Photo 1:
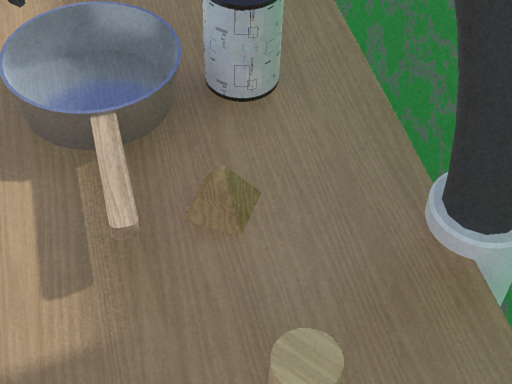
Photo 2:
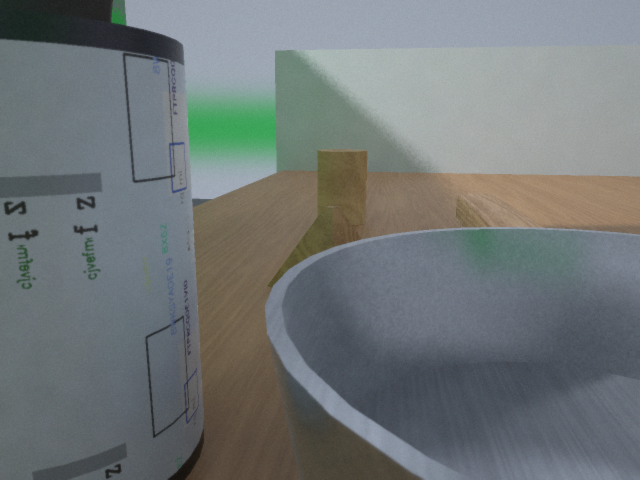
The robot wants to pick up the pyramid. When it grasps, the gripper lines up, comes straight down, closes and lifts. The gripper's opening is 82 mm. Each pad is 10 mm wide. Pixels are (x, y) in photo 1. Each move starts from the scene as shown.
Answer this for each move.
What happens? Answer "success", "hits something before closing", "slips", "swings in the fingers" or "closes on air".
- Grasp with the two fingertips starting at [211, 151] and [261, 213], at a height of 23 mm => slips
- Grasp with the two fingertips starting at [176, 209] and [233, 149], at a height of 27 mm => slips
